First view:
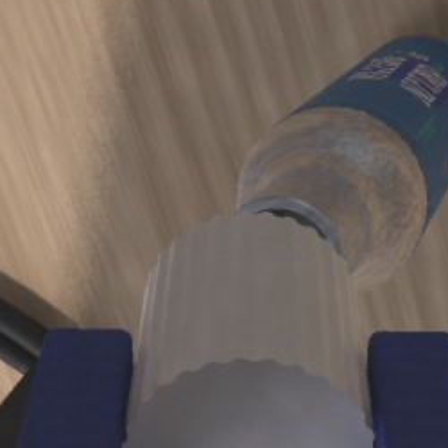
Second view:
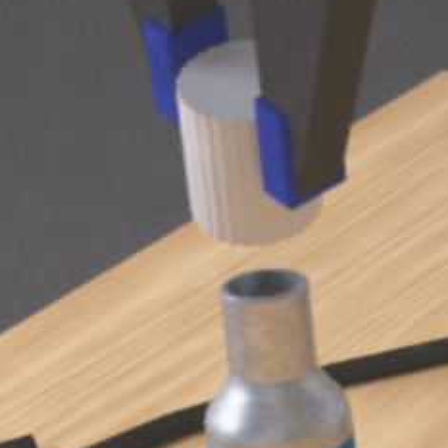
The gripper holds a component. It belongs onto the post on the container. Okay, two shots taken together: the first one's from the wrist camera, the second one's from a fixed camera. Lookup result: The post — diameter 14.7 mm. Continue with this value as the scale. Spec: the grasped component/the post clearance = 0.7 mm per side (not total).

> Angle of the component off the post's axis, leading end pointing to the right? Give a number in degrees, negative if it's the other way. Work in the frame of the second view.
0
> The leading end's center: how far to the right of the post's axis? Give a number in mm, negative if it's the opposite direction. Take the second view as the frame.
0.3
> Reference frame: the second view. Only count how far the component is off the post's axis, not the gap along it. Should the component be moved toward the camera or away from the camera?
away from the camera
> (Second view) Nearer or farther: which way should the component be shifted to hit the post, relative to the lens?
Farther
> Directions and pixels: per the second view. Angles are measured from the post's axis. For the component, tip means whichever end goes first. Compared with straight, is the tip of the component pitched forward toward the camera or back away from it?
The tip is pitched back away from the camera.
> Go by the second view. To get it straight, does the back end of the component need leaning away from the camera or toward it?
Away from the camera
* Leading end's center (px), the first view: (250, 305)
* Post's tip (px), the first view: (280, 261)
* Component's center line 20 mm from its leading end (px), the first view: (249, 428)
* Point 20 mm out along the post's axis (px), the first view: (224, 324)
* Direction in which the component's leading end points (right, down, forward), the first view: [-0.01, -0.56, 0.83]
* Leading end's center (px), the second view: (257, 204)
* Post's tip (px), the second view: (263, 283)
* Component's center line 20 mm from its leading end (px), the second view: (246, 104)
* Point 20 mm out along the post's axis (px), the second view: (251, 166)
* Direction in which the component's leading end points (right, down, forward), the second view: [0.09, 0.75, 0.65]
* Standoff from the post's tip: 13.9 mm
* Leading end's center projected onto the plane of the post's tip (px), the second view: (266, 285)
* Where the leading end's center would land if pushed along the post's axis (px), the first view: (286, 263)
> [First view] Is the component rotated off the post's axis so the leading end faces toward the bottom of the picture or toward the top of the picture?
Up
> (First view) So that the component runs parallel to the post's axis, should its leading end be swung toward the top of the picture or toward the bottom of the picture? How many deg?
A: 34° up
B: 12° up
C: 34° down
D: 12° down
D
